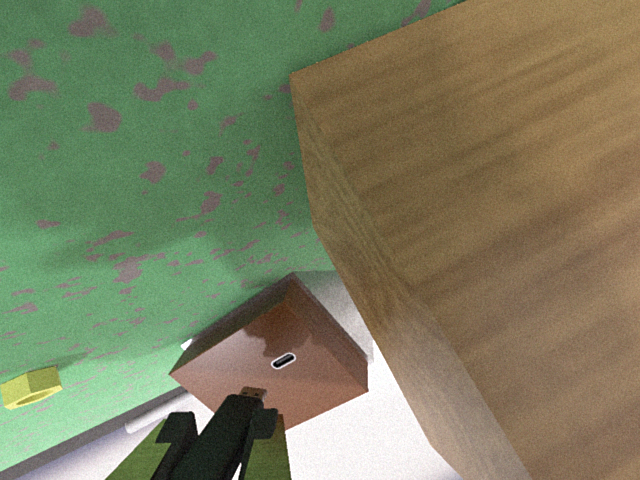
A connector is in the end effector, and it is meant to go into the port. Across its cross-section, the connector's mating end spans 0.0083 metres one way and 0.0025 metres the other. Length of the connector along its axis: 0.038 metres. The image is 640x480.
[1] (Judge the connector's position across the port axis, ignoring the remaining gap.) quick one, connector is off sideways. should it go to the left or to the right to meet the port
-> to the right

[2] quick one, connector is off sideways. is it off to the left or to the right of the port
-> to the left

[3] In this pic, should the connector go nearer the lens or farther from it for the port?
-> Nearer

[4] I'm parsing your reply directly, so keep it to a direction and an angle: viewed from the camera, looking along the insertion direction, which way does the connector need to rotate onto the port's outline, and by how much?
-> counterclockwise 36.9°

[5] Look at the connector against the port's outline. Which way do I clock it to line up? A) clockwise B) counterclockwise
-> B

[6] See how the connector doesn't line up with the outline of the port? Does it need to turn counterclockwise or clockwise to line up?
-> counterclockwise

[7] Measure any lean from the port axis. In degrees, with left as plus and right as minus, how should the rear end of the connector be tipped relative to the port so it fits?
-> -8.7°

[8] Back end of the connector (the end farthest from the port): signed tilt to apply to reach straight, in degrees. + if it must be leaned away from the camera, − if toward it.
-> 9.2°
